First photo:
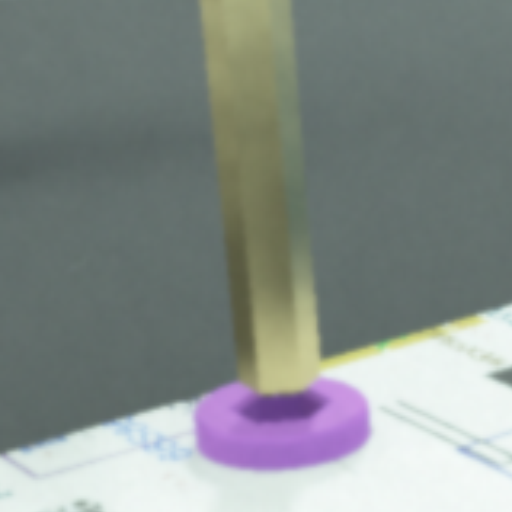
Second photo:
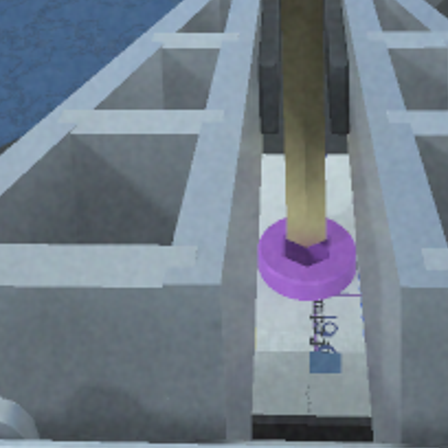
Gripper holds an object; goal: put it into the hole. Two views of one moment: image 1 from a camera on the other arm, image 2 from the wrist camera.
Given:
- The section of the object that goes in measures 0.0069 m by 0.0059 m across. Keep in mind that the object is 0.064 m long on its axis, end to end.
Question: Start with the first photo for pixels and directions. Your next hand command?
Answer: It's lined up and straight, so guide it straight in.

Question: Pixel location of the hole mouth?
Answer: (281, 404)

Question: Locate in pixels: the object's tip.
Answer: (280, 384)

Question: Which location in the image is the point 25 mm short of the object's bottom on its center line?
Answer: (252, 81)

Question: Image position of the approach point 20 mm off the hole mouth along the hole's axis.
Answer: (259, 168)

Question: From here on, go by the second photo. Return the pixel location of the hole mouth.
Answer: (306, 245)

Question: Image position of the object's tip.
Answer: (306, 233)

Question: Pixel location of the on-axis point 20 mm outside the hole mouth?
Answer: (304, 124)

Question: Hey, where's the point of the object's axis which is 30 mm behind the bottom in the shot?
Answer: (302, 49)

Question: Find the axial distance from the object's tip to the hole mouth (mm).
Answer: 1.9 mm

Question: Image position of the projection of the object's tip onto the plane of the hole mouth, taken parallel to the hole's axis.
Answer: (306, 244)

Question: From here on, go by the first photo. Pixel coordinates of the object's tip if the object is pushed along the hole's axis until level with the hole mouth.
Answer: (282, 405)
